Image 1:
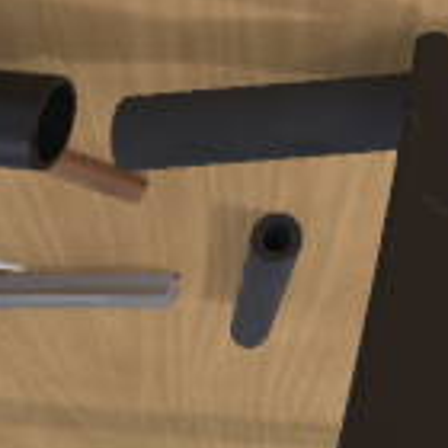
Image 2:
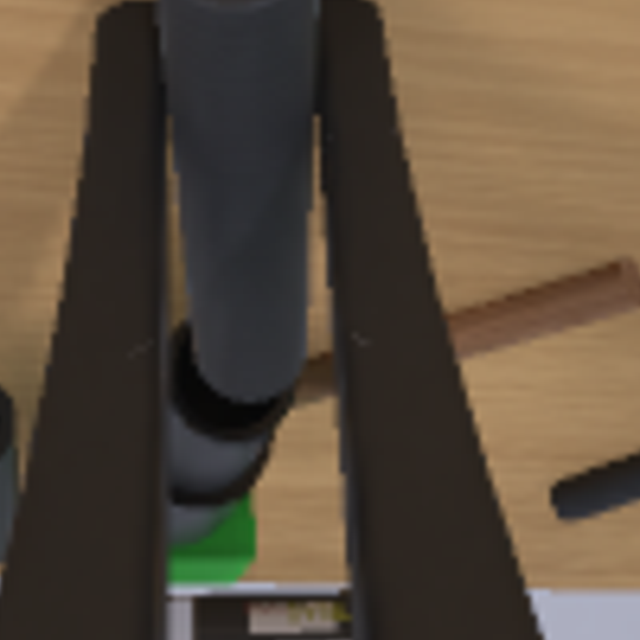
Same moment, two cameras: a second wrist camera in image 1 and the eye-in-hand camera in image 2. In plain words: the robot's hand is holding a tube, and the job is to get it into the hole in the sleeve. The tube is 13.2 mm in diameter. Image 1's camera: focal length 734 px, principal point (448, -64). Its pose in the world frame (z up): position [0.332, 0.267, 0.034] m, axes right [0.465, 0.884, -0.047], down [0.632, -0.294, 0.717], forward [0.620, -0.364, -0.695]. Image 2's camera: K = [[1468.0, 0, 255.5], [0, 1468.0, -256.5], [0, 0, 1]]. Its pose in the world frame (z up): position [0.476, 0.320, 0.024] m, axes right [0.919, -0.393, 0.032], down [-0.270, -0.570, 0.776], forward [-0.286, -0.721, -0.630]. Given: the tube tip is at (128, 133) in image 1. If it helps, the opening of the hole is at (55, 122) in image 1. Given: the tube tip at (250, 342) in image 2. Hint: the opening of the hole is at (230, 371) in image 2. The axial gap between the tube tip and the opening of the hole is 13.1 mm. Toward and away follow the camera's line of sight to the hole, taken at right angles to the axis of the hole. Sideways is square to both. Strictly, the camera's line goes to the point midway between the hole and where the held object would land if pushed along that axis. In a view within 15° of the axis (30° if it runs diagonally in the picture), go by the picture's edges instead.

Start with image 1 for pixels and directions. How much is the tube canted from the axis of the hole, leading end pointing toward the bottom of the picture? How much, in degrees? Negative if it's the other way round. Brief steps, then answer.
Leading end at (128, 133)
30 mm back along its center line: (295, 119)
If it were straight, that would be at (297, 149)
The difference has a component of 29.3 px toward the top of the picture
At about 5.85 px/mm, that's 29.3 / 5.85 = 5.0 mm
Its tail end leans asin(5.0 / 30) = 10° that way, so its leading end points toward the bottom of the picture
Final answer: 10
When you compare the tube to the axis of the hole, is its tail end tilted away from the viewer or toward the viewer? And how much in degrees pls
Toward, 8°
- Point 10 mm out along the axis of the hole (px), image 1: (112, 128)
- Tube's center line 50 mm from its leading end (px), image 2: (242, 120)
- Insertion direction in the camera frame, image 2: [-0.19, 0.62, 0.76]
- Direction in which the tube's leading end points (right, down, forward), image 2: [0.01, 0.69, 0.72]
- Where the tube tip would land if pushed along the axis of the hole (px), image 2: (230, 376)
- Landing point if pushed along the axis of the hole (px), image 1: (53, 126)
